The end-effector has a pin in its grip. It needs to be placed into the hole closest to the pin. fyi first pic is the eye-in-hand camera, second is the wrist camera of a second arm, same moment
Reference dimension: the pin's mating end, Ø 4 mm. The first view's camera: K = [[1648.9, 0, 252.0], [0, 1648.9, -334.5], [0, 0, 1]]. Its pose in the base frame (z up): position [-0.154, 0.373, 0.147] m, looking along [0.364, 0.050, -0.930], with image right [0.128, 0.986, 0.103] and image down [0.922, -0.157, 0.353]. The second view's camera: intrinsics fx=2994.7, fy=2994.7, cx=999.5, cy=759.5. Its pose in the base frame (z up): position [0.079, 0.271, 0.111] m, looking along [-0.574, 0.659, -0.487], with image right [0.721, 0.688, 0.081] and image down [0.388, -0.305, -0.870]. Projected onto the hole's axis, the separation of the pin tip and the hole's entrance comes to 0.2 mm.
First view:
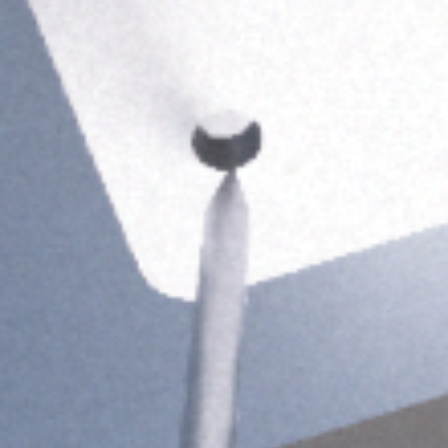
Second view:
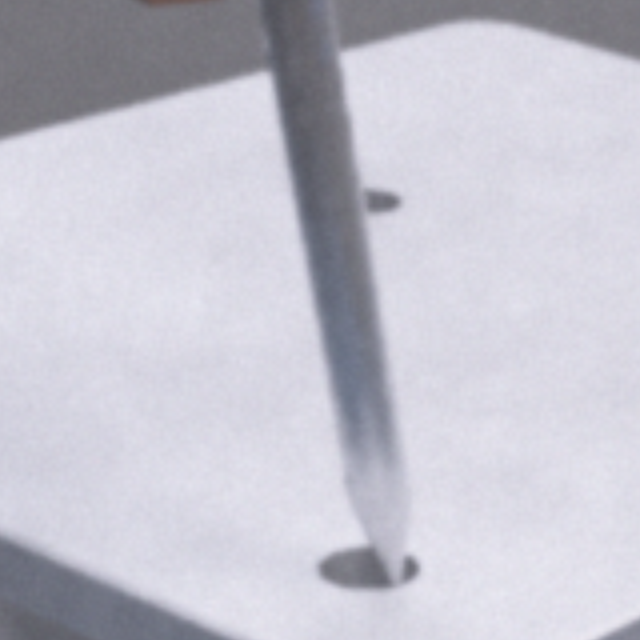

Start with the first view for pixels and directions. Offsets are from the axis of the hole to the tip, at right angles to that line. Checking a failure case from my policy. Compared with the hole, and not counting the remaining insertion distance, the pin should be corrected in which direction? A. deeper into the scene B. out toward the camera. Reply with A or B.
B

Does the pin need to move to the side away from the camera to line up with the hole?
No

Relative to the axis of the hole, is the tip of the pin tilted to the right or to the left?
right

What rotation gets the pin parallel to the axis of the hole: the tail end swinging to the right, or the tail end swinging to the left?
right

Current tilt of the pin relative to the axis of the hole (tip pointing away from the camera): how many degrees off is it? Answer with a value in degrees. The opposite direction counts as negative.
1

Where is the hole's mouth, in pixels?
[227, 141]

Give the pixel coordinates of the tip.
[231, 169]

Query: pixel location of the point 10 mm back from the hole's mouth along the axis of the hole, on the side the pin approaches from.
[238, 216]

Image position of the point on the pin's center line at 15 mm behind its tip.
[221, 288]

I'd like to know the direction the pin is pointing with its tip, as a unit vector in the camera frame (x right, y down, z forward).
[0.05, -0.35, 0.93]

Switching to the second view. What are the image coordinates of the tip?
[396, 581]

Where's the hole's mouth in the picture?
[368, 568]

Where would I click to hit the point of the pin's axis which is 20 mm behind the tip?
[344, 289]

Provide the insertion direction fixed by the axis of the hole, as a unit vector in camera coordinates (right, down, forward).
[-0.08, 0.87, 0.49]

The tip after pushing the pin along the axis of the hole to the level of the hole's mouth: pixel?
[396, 584]

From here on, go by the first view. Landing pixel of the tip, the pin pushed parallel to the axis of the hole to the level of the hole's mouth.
[231, 167]

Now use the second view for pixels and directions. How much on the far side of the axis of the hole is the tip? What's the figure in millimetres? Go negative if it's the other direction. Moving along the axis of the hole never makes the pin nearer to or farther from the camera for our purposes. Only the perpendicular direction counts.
-2.4

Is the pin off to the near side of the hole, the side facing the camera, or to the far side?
near
